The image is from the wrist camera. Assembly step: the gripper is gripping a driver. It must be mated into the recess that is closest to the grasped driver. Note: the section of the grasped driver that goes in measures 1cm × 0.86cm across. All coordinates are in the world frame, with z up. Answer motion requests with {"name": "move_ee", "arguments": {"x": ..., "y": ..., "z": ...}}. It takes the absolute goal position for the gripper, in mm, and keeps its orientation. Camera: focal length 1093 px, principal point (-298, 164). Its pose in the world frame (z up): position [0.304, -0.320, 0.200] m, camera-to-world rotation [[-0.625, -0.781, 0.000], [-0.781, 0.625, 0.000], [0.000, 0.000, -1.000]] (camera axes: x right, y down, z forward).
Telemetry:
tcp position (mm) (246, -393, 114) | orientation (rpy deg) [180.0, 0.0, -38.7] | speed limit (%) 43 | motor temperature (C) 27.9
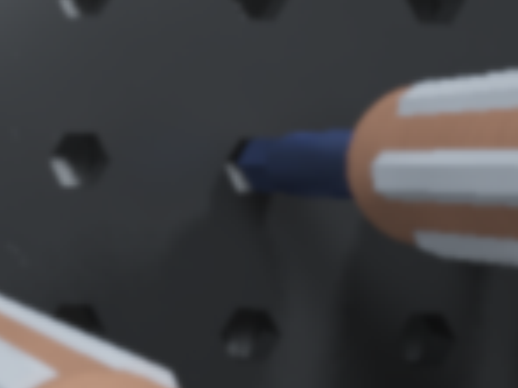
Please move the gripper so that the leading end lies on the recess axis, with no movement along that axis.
{"name": "move_ee", "arguments": {"x": 245, "y": -394, "z": 114}}
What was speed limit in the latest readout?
43%
